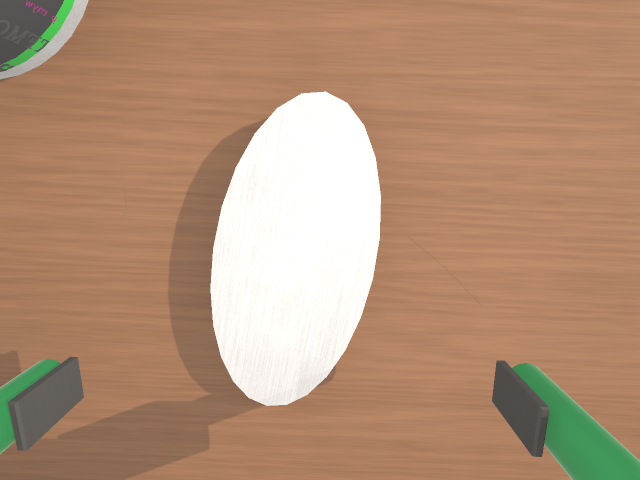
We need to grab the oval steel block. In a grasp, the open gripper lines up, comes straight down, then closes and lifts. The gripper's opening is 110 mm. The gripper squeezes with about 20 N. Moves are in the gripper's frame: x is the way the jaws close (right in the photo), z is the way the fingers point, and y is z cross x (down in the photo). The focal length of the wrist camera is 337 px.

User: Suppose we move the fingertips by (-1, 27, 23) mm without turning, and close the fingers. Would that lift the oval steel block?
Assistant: No

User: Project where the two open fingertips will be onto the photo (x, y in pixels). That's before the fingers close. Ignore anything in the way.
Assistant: (135, 406) and (450, 409)

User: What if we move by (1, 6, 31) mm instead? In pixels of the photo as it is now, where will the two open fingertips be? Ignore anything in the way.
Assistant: (147, 339) and (451, 341)

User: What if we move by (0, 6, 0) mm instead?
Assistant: (85, 396) and (490, 400)

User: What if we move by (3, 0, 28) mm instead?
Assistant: (147, 329) and (463, 331)

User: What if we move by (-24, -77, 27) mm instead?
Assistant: (29, 93) and (394, 93)
